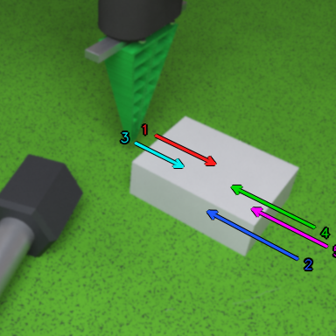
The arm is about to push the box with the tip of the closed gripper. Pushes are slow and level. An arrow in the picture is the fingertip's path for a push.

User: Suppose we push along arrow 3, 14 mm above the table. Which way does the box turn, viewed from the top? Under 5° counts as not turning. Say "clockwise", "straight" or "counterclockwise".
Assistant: straight
